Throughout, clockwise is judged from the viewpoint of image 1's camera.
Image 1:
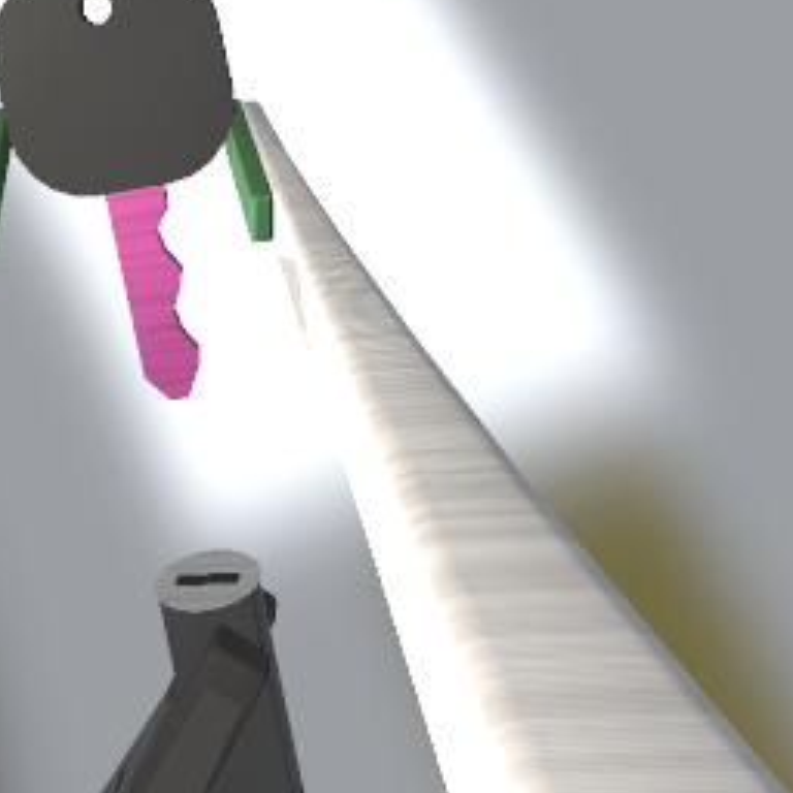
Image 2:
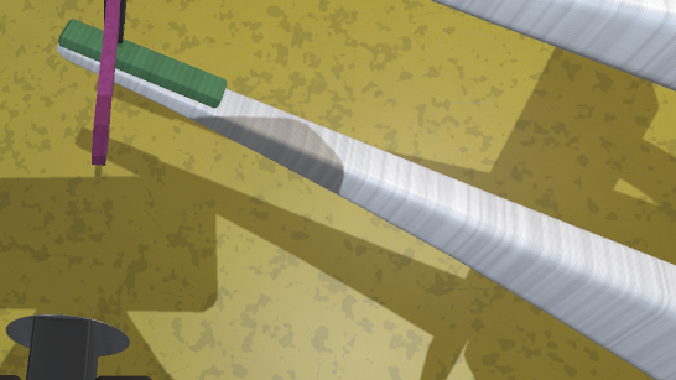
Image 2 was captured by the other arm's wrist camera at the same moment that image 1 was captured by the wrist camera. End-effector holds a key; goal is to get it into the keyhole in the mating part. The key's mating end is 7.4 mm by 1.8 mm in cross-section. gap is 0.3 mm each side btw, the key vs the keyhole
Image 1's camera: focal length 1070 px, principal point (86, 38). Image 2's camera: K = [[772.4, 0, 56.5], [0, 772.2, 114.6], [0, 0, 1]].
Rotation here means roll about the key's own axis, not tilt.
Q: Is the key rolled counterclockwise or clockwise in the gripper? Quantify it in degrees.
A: Clockwise, 11°

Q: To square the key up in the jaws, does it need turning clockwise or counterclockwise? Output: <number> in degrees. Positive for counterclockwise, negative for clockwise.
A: 11
